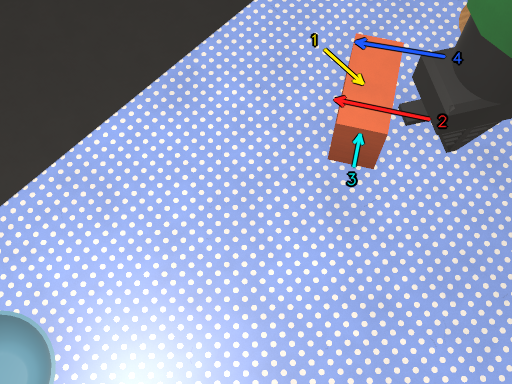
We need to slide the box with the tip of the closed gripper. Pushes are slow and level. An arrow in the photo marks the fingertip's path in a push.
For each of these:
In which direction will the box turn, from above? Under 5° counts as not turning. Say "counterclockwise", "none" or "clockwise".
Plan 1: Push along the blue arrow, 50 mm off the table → counterclockwise
